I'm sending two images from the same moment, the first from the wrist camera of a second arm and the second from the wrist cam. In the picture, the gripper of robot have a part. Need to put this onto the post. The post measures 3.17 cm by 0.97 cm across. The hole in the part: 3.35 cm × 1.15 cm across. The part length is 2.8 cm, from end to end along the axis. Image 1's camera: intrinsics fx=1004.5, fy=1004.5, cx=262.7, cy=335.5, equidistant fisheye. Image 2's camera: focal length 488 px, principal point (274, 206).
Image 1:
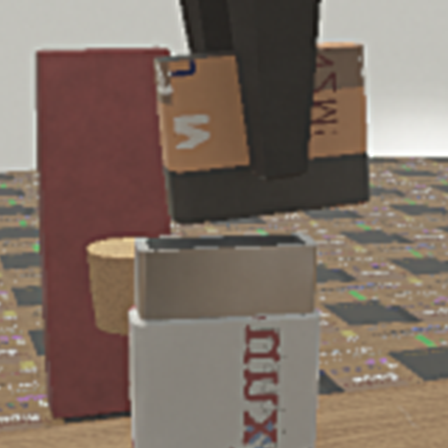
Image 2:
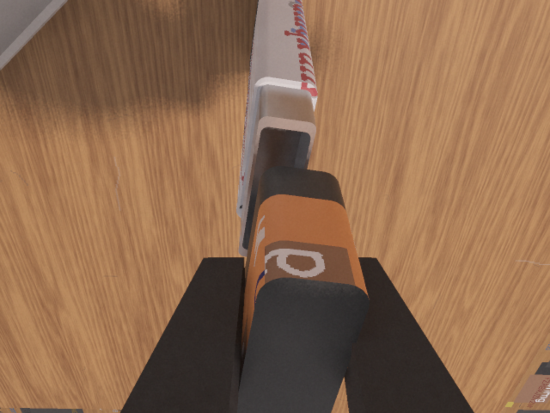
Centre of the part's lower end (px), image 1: (269, 206)
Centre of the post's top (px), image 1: (225, 241)
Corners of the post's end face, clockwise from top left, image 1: (133, 238), (305, 232), (319, 245), (138, 251)
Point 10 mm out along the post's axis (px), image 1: (226, 185)
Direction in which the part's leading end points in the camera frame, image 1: [0.07, 0.94, 0.35]
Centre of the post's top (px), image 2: (273, 196)
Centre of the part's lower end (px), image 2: (285, 252)
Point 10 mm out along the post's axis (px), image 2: (273, 232)
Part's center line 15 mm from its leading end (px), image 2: (288, 310)
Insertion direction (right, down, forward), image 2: [0.00, -0.61, 0.79]
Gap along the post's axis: 0.005 m
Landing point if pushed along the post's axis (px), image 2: (284, 233)
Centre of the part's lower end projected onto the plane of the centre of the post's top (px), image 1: (268, 235)
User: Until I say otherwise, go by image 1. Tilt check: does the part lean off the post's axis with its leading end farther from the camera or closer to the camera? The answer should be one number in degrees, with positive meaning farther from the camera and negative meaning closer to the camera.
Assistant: 1
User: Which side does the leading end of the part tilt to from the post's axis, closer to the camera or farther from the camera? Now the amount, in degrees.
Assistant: 1 degree farther
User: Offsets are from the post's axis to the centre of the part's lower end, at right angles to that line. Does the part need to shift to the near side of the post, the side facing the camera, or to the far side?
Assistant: near
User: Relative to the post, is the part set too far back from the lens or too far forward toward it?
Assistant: Too far back from the lens, 5 mm.
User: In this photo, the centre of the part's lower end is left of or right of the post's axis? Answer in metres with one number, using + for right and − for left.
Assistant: 0.008
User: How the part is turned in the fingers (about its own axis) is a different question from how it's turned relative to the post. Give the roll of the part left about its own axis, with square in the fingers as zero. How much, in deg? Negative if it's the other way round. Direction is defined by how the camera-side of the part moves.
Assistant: 9
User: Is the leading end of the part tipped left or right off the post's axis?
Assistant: Right
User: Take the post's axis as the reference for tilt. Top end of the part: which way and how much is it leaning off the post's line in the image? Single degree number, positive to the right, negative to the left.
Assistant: -5°
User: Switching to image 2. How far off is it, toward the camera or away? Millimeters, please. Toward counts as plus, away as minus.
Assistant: -9 mm
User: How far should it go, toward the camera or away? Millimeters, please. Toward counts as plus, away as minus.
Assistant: +9 mm
